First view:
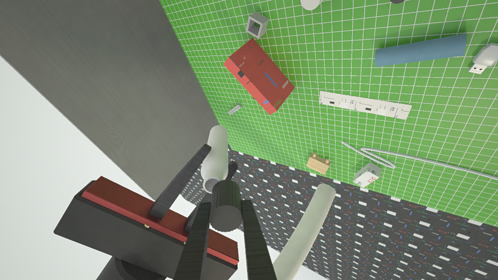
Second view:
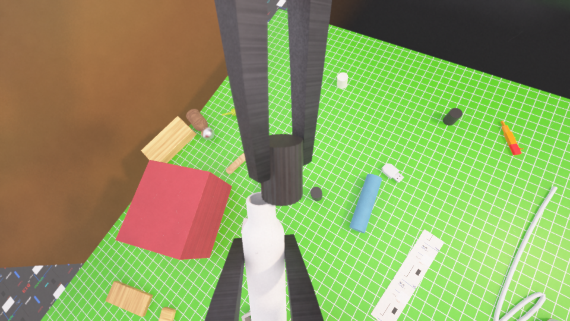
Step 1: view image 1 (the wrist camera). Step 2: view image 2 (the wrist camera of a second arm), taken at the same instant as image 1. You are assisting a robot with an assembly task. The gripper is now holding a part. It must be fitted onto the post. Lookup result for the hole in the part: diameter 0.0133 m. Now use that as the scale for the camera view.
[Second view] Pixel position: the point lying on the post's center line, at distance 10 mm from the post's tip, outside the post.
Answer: [259, 178]
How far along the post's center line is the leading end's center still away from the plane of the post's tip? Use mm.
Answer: 0.6 mm
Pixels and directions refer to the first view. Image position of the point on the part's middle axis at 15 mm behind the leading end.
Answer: [226, 206]
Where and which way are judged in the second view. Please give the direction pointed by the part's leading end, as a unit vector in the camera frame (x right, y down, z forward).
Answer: [0.02, 0.92, 0.38]
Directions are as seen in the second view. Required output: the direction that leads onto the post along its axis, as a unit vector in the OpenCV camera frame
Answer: [0.02, 0.92, 0.38]
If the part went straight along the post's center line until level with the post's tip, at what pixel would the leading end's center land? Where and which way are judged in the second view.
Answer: [282, 196]
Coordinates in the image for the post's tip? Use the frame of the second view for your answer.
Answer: [260, 198]
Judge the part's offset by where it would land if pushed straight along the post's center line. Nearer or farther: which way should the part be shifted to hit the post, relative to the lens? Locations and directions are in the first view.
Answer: Nearer
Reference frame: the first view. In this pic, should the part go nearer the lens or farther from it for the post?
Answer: Nearer
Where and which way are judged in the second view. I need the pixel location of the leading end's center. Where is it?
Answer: [282, 194]
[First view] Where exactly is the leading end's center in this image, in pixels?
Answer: [226, 191]
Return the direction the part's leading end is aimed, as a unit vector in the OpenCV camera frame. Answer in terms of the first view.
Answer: [-0.09, -0.36, 0.93]
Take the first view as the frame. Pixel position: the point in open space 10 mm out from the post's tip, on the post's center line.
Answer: [211, 194]
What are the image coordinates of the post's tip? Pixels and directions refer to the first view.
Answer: [212, 185]
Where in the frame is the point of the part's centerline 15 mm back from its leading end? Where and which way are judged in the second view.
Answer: [281, 163]
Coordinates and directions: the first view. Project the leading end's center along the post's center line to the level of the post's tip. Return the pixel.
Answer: [226, 191]
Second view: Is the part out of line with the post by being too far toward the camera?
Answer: No
